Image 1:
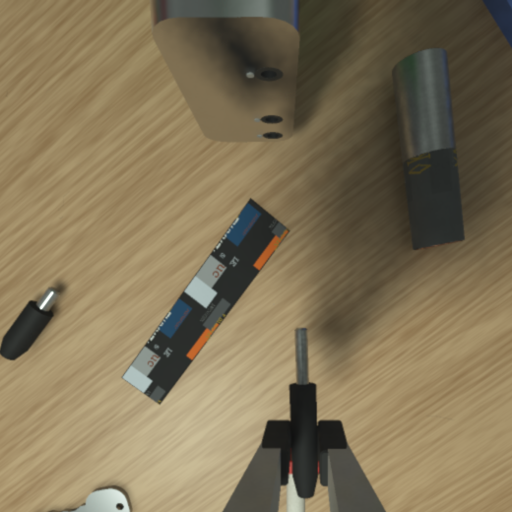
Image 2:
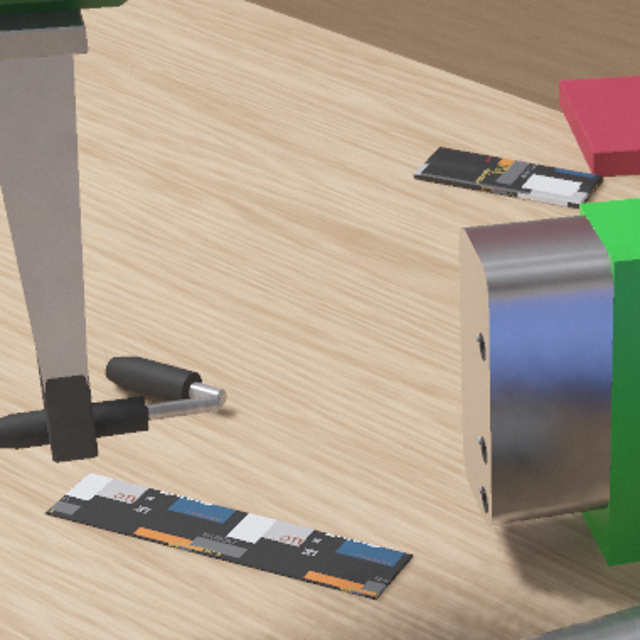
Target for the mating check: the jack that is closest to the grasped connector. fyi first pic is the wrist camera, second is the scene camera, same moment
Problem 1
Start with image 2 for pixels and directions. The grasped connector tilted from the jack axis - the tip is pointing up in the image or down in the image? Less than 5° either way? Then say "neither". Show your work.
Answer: Tip at (220, 402)
50 mm back along its center line: (7, 432)
If it were straight, that would be at (7, 429)
The difference has a component of 2.7 px down in the image
At about 4.19 px/mm, that's 2.7 / 4.19 = 0.6 mm
Its rear end leans asin(0.6 / 50) = 1° that way, so its tip points up in the image
Final answer: neither

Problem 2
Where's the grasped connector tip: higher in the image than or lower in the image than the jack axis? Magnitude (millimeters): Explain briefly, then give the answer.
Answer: Tip at (220, 402), jack at (482, 347)
Gap along the axis ≈ 67.7 mm
Pushed straight in, it lands at (490, 368)
Its miss has a component of 22.1 px down in the image
Scale that way ≈ 3.89 px/mm
Offset = 22.1 / 3.89 = 5.7 mm
Final answer: Lower, 5.7 mm

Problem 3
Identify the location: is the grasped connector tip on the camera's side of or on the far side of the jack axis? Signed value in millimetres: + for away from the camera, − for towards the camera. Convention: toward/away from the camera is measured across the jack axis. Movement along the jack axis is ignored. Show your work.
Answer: Image 2: tip at (220, 402), jack at (482, 347)
Image 1: tip at (301, 327), jack at (268, 74)
Let g be the gap along the axis, d the offset away from image 2's camera, and s the offset downward in image 2
s ≈ 5.7 mm
In image 2 it looks 65.1 mm out along the axis: 0.98 g + 0.19 d = 65.1
In image 1 it looks 8.7 mm across the axis (right is positive): -0.84 d + 0.54 s = 8.7
Solving: g = 67.7 mm, d = -6.7 mm
Final answer: -6.7

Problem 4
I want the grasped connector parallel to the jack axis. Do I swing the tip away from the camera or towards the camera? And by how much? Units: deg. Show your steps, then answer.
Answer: If it were straight, the grasped connector would be seen about 85° from end-on
It's seen about 84° from end-on
Its rear end leans 85 - 84 = 1° towards the camera, so its tip points away from the camera
Final answer: Towards, 1°
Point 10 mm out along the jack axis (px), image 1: (269, 115)
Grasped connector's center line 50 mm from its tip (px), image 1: (305, 479)
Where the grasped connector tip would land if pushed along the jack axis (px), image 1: (300, 76)

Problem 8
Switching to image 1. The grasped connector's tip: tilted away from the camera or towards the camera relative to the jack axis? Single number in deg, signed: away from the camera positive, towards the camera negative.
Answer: 0
